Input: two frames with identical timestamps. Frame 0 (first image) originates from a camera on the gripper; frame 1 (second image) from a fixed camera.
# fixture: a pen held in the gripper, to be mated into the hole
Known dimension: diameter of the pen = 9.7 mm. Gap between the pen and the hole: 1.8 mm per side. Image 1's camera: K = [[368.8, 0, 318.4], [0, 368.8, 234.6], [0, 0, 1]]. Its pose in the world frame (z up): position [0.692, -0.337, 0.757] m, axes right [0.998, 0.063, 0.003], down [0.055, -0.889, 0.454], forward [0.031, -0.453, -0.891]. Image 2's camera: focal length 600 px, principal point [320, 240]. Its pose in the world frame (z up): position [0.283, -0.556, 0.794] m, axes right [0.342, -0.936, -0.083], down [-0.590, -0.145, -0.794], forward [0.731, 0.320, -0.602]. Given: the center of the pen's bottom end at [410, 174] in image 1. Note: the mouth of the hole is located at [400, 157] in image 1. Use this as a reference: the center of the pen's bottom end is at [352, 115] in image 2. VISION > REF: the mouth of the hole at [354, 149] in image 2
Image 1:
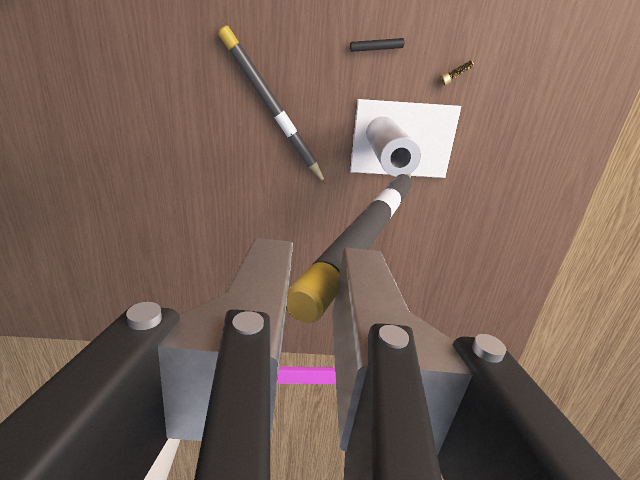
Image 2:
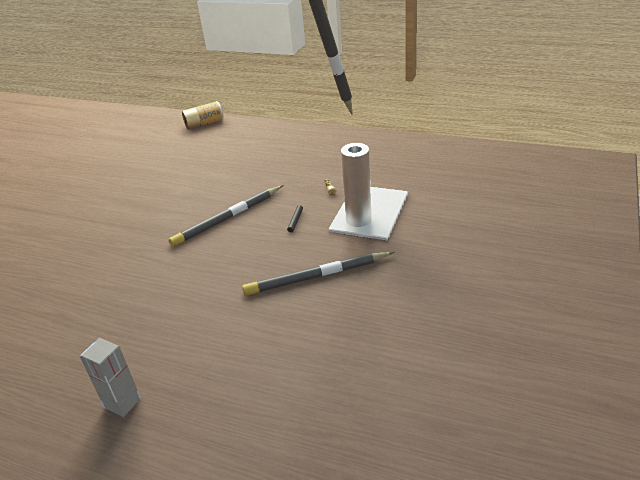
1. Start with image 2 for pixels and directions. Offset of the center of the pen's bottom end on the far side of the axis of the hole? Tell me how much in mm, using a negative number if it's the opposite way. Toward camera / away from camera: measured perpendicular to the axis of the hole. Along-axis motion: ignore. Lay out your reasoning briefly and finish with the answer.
Image 2: leading end at [352, 115], hole at [354, 149]
Image 1: leading end at [410, 174], hole at [400, 157]
Let g be the gap along the axis, d the offset away from image 2's camera, and s the offset to the right in image 2
s ≈ -0.8 mm
In image 2 it looks 30.3 mm out along the axis: 0.88 g + 0.48 d = 30.3
In image 1 it looks -1.2 mm across the axis (right is positive): 0.91 d - 0.42 s = -1.2
Solving: g = 35.4 mm, d = -1.7 mm
Final answer: -1.7

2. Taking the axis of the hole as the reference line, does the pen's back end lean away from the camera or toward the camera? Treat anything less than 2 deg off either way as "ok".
toward

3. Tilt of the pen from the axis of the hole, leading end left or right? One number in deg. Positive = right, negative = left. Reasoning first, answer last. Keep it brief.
Leading end at [352, 115]
50 mm back along its center line: [338, 73]
If it were straight, that would be at [349, 60]
The difference has a component of 10.9 px left
At about 1.21 px/mm, that's 10.9 / 1.21 = 9.0 mm
Its back end leans asin(9.0 / 50) = 10° that way, so its leading end points right
Final answer: 10

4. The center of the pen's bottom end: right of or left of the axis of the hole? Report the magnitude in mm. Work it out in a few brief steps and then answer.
Leading end at [352, 115], hole at [354, 149]
Gap along the axis ≈ 35.5 mm
Pushed straight in, it lands at [354, 150]
Its miss has a component of 0.8 px left
Scale that way ≈ 1.09 px/mm
Offset = 0.8 / 1.09 = 0.7 mm
Final answer: left, 0.7 mm

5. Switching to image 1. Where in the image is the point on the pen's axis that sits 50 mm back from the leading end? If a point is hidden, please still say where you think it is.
[391, 197]

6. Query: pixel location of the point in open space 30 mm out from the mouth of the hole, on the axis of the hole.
[411, 171]

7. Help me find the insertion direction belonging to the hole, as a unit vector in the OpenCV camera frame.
[0.00, -0.45, 0.89]

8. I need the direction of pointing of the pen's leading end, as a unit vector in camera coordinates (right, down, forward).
[0.38, -0.35, 0.86]

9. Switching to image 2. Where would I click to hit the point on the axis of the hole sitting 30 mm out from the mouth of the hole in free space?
[353, 119]

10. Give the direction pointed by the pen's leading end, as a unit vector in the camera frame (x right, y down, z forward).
[0.26, 0.51, 0.82]

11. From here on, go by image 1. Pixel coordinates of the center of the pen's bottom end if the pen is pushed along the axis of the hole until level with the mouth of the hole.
[397, 157]

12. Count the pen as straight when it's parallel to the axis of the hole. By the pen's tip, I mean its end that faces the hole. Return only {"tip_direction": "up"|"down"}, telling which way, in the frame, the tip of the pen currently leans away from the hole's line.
{"tip_direction": "down"}

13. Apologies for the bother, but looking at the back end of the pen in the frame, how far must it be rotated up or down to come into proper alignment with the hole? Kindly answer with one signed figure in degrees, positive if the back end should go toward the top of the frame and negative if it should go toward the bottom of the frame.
-5°
